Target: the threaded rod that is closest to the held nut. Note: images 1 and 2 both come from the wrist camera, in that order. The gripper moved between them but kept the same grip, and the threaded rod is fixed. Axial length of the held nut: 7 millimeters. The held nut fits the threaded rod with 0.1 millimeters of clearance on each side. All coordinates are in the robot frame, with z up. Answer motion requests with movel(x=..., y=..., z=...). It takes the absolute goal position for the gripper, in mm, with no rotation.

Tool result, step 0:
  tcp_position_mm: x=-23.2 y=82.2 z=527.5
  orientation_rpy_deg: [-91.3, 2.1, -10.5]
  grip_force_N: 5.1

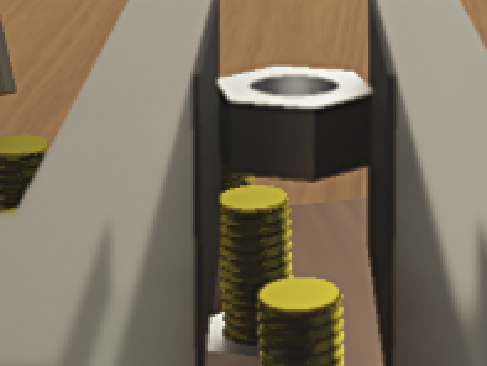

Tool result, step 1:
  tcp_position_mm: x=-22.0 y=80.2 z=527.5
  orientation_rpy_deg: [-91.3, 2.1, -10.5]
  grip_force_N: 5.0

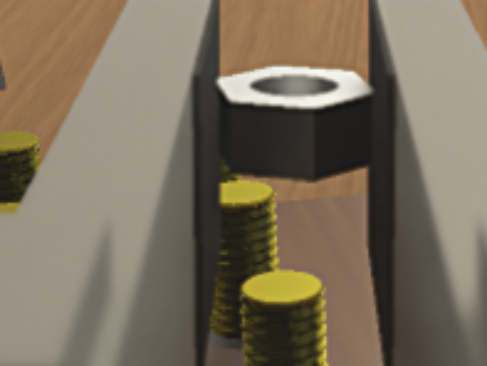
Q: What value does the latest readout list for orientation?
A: [-91.3, 2.1, -10.5]
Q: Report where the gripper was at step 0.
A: x=-23.2 y=82.2 z=527.5
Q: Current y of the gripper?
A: 80.2 mm
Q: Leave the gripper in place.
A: movel(x=-22.0, y=80.2, z=527.5)
